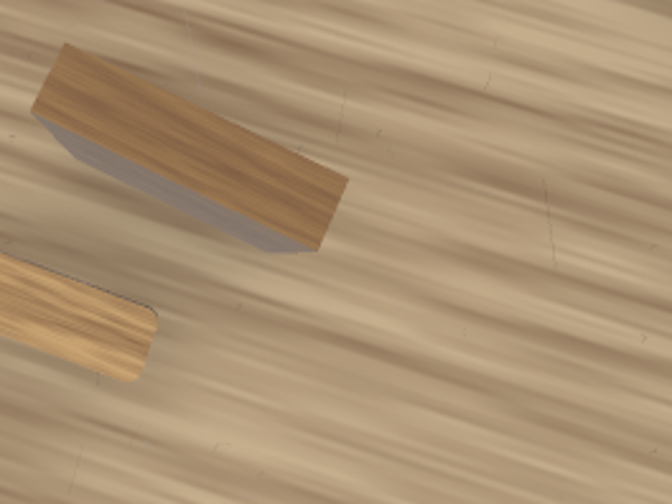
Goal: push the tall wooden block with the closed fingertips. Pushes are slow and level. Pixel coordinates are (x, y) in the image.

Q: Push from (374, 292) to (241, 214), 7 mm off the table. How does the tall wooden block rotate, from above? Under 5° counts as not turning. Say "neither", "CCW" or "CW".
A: neither
